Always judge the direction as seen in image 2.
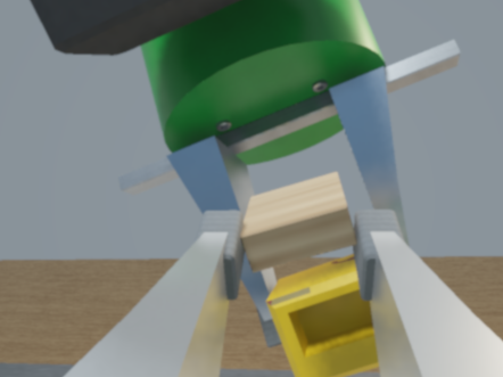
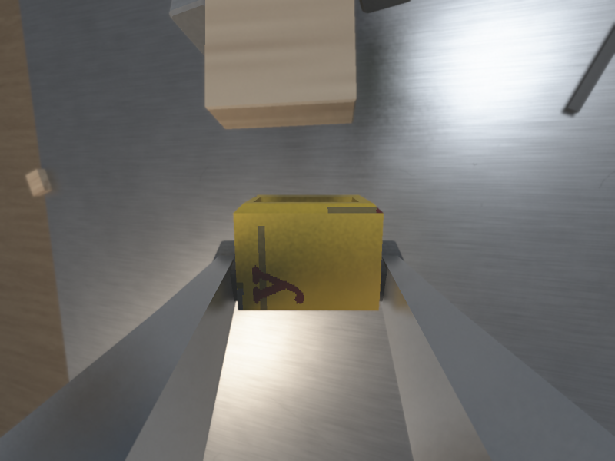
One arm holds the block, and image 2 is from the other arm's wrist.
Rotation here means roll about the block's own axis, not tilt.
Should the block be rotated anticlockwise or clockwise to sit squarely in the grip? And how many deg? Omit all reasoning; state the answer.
Anticlockwise, 17°
